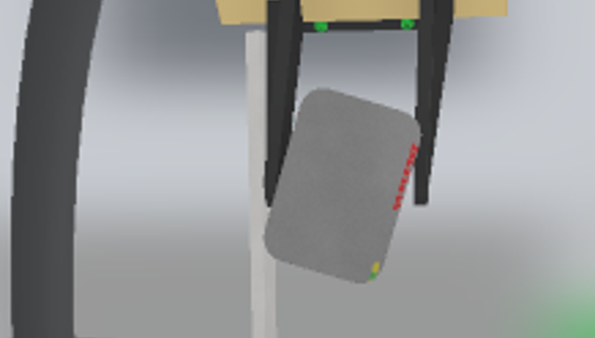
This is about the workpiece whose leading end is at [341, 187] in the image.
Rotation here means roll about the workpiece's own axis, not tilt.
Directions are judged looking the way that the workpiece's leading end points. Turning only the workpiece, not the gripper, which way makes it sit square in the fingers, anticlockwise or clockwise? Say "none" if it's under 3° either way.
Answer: clockwise

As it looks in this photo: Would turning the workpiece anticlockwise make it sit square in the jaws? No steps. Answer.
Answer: yes

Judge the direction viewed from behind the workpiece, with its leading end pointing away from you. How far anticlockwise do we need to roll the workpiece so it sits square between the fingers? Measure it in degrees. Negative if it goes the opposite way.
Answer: -17
